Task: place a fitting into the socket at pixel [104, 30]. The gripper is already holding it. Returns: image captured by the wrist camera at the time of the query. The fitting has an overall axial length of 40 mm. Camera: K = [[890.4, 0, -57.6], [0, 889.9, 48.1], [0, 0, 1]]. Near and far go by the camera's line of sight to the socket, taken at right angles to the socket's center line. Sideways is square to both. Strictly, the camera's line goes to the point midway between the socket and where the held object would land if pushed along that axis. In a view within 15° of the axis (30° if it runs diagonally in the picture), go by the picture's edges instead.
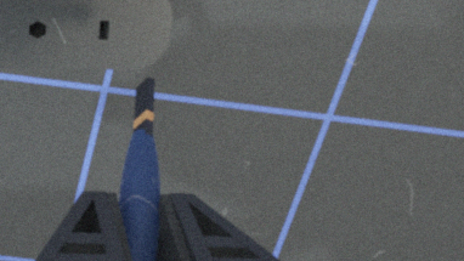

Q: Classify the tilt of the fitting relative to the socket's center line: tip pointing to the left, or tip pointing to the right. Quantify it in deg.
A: 16° right
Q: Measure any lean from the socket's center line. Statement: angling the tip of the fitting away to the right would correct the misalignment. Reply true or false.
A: false
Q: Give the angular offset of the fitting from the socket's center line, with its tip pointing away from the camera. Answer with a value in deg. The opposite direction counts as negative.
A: -14
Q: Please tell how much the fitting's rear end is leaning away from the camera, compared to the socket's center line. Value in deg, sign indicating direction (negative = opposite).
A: 14
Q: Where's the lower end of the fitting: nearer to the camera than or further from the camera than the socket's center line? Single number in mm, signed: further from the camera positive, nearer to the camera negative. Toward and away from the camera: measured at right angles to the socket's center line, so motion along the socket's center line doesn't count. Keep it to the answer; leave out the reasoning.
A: 3.5
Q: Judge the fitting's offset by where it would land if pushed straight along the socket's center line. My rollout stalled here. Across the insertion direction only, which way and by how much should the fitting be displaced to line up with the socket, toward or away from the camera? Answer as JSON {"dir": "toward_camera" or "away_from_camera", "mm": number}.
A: {"dir": "toward_camera", "mm": 3.5}
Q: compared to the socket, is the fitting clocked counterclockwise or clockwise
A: clockwise
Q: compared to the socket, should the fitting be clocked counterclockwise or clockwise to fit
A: counterclockwise
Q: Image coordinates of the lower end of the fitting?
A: [145, 83]
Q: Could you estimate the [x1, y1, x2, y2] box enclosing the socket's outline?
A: [99, 20, 109, 39]
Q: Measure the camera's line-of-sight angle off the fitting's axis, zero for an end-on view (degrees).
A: 48
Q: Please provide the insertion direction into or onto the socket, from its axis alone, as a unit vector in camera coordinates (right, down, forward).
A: [0.03, -0.46, 0.89]
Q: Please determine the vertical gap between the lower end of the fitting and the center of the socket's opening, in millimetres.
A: 16.6
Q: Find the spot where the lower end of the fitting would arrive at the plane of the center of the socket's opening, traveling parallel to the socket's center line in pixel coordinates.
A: [129, 39]
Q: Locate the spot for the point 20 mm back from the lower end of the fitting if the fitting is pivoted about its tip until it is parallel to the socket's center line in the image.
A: [168, 149]
